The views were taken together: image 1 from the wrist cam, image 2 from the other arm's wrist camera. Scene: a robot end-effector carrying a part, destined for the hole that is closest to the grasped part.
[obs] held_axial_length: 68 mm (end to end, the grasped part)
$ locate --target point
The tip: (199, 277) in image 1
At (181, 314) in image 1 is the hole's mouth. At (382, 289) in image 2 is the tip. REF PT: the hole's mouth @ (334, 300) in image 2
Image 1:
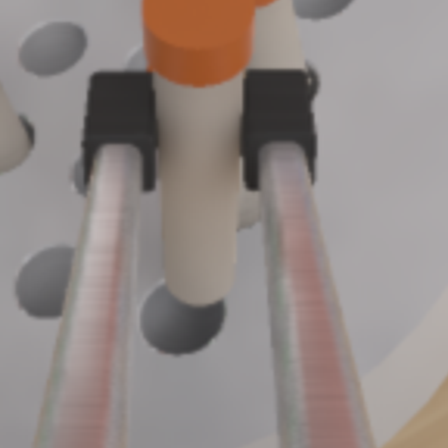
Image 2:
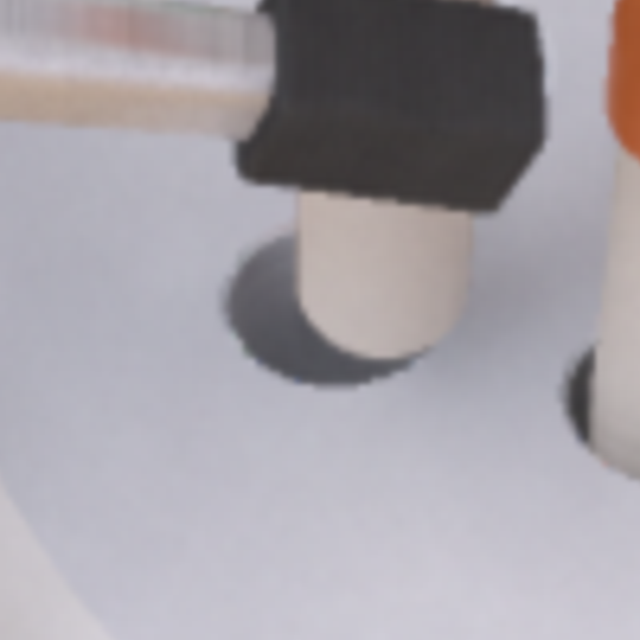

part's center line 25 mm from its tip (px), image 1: (199, 196)
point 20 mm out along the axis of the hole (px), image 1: (154, 256)
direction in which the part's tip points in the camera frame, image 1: [0.03, 0.63, 0.78]
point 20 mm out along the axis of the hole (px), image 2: (338, 113)
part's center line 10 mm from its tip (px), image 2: (386, 219)
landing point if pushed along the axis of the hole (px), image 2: (380, 348)
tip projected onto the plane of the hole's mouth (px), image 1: (207, 295)
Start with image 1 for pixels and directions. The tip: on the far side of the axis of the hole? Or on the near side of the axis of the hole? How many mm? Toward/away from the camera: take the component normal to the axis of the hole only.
1.3 mm to the far side
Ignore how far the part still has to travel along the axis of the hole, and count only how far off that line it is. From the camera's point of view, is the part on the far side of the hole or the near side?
The far side
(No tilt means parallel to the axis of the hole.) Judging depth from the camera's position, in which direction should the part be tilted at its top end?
Away from the camera's position
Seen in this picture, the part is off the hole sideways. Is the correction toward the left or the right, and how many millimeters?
Toward the left, 5.6 mm
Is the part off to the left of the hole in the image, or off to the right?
It's off to the right.
